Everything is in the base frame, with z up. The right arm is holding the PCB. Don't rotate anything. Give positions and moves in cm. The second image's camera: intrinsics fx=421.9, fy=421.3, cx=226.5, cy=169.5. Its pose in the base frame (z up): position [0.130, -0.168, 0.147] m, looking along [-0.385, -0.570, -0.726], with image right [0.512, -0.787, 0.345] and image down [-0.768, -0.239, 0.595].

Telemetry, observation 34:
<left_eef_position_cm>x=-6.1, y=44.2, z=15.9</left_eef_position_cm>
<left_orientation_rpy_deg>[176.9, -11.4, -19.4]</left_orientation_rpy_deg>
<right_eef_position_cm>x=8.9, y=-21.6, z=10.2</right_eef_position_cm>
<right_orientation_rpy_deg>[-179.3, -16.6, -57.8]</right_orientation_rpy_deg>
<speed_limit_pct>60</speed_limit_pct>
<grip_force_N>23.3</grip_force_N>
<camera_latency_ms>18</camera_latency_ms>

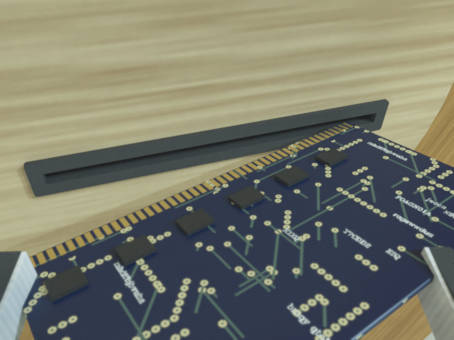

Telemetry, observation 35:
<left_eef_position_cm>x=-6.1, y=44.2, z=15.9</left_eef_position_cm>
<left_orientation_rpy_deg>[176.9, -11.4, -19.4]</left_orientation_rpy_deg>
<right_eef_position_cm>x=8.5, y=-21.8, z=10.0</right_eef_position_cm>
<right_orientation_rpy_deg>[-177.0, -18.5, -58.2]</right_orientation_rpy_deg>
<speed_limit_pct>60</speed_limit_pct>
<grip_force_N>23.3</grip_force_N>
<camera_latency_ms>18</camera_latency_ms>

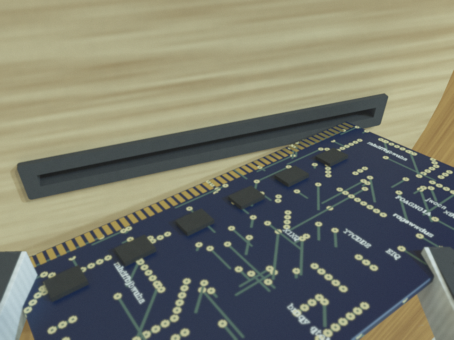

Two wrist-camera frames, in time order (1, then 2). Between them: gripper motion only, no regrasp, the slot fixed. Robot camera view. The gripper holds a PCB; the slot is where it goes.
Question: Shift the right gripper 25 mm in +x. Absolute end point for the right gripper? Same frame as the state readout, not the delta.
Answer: x=11.0, y=-21.8, z=10.0
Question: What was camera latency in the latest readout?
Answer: 18 ms
